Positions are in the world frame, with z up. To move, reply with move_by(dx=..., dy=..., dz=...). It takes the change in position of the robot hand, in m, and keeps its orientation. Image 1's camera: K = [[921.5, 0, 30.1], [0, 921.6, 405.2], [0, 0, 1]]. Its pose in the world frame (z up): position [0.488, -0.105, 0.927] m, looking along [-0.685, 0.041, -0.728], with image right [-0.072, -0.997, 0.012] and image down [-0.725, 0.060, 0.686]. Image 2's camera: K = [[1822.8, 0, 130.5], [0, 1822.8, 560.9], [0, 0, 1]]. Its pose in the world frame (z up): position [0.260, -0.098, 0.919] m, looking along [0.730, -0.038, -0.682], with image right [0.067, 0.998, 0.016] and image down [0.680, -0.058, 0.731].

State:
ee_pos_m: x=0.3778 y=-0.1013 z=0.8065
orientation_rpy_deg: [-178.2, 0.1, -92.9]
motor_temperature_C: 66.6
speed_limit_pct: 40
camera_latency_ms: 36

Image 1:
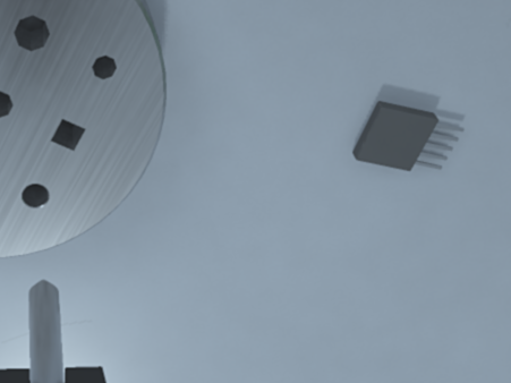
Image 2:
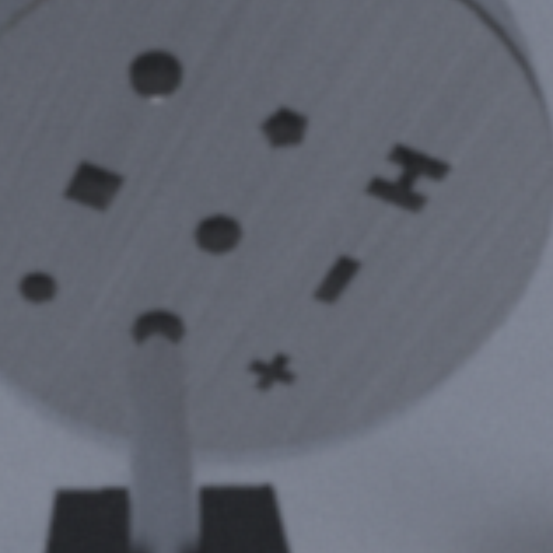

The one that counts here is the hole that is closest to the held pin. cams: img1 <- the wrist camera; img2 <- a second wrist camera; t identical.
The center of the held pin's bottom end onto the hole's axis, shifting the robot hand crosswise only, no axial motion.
move_by(dx=-0.0048, dy=0.0013, dz=0.0000)

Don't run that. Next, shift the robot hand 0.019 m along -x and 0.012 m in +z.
move_by(dx=-0.0190, dy=0.0000, dz=0.0120)
